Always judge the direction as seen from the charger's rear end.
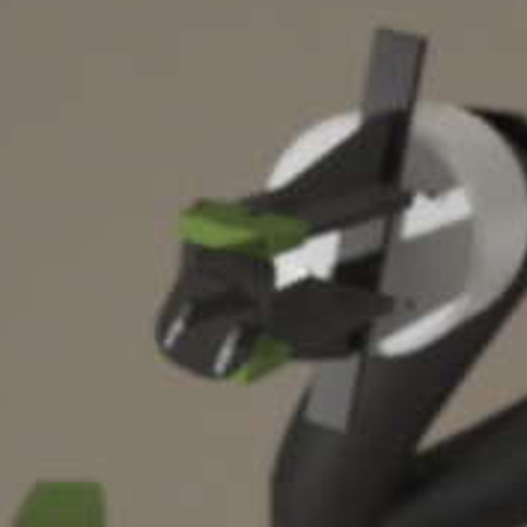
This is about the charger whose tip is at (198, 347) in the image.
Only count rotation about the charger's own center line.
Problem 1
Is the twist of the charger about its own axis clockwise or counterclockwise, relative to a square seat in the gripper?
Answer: Counterclockwise
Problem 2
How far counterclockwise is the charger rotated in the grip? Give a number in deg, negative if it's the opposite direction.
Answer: +17
